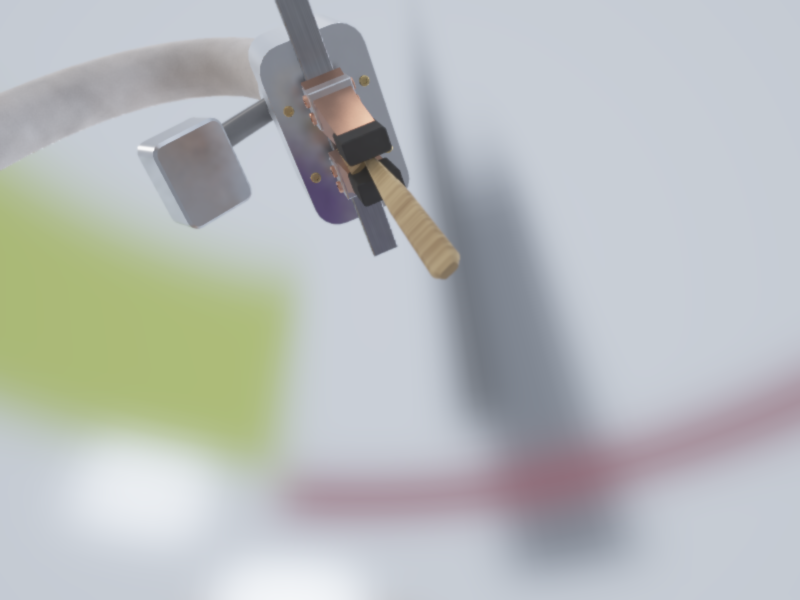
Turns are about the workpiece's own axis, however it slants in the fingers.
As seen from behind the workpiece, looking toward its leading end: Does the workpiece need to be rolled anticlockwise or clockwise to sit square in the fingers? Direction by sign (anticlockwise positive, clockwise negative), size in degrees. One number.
26
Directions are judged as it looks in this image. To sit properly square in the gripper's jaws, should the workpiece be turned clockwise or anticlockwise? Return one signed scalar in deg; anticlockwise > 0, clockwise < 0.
-26
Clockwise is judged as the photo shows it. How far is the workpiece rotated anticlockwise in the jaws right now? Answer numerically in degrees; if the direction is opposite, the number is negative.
26
